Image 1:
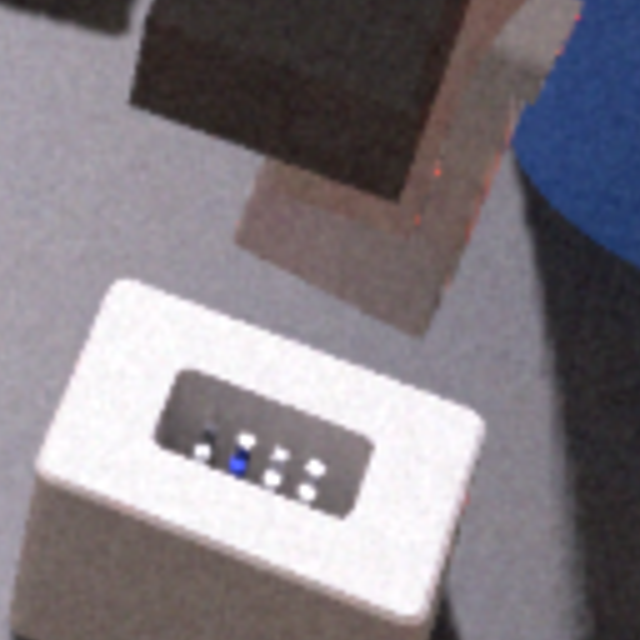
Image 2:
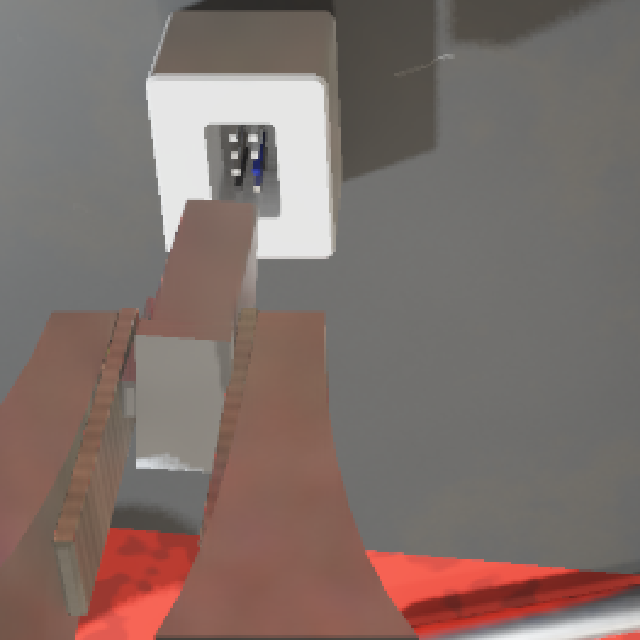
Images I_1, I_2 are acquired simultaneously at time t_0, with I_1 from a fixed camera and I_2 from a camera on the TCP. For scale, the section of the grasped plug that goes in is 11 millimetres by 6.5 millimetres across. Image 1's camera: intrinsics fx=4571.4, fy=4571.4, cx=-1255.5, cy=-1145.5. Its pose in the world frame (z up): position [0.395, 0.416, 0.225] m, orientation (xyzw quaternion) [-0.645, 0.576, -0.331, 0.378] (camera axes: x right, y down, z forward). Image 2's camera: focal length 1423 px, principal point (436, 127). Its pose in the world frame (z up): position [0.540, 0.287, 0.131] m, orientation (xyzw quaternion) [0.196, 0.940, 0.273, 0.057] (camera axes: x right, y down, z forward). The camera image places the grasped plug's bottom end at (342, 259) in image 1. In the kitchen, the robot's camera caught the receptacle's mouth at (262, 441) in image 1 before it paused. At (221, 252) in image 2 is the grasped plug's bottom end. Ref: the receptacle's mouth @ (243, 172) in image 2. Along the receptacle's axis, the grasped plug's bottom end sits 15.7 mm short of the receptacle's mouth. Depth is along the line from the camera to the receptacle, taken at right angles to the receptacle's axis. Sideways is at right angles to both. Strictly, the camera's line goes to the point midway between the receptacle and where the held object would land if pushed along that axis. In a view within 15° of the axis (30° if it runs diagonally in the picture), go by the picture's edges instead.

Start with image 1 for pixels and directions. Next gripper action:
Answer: Tilt the grasped plug's back end 5.4° left, pivoting on its leading end. Roll it 5.3° counterclockwise, as seen from its back end. Move the grasped plug 2 mm left. Then push it straight in.
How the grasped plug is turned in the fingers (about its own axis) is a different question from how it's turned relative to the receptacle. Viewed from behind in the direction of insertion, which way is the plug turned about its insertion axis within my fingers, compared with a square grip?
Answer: Clockwise
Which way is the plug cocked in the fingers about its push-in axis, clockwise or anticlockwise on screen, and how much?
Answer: clockwise, 5.3°
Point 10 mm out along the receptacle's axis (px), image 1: (290, 318)
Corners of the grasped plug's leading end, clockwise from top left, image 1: (268, 175), (457, 273), (419, 346), (228, 245)
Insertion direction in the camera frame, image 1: [0.01, 0.87, 0.49]
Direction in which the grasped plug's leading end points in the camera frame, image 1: [-0.07, 0.84, 0.53]
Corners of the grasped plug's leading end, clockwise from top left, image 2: (185, 196), (259, 202), (255, 306), (183, 301)
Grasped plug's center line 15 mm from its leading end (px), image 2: (195, 352)
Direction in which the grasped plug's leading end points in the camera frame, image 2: [0.00, -0.45, 0.89]
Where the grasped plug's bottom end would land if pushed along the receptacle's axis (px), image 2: (241, 155)
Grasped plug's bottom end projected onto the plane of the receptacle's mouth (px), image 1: (297, 454)
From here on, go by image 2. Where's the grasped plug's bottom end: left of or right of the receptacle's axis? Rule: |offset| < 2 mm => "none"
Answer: none
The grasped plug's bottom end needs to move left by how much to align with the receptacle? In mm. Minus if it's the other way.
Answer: -1
